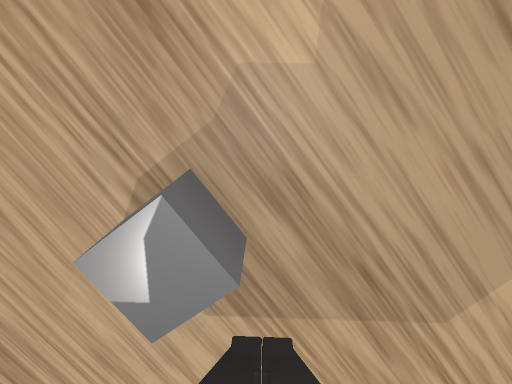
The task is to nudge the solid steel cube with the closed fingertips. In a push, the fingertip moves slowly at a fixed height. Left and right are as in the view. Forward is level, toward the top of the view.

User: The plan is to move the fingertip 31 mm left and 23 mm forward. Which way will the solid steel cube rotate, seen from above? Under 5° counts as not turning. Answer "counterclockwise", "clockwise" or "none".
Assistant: clockwise
